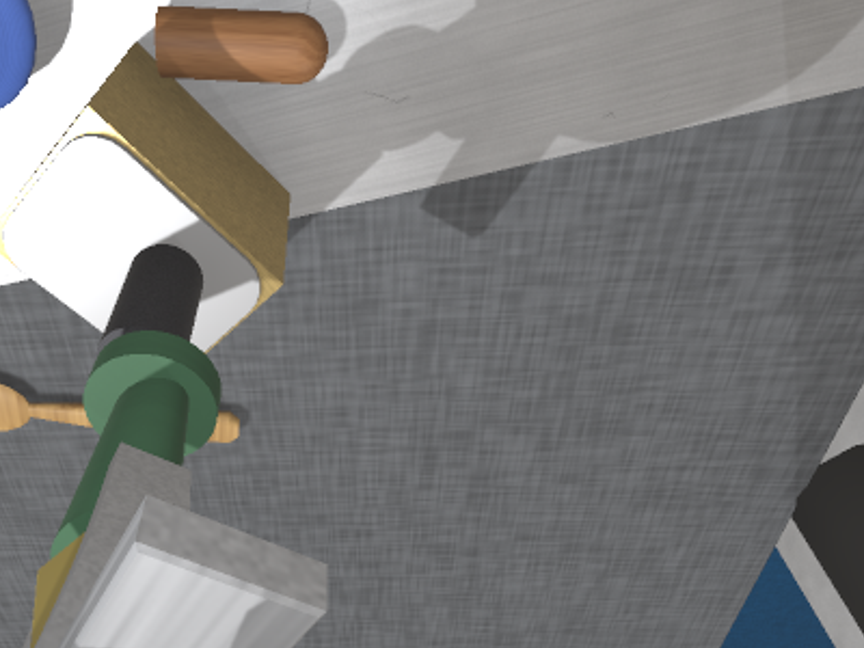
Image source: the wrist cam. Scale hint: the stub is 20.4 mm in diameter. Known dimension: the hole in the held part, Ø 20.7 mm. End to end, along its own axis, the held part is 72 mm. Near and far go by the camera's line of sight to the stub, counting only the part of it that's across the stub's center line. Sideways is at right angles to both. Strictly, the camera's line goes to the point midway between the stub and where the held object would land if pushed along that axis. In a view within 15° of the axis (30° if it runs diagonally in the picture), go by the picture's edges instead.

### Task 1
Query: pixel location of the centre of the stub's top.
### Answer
(139, 364)
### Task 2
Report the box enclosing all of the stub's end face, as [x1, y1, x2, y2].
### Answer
[96, 327, 182, 398]
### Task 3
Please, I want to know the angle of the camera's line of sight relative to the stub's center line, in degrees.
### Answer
37°
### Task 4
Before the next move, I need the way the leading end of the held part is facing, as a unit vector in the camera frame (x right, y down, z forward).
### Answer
[0.04, -0.67, 0.74]
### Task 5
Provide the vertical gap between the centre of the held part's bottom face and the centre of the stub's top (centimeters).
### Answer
0.96 cm
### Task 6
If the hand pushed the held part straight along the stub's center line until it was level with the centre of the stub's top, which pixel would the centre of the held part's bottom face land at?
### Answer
(164, 360)
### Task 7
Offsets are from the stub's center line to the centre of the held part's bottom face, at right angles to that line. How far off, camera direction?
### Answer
3.1 mm too close to the camera.
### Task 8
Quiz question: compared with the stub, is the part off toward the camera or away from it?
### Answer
Toward it
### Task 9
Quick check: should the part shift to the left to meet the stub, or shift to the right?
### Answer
It should shift to the left.
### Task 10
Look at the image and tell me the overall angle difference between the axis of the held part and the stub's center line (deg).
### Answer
0°
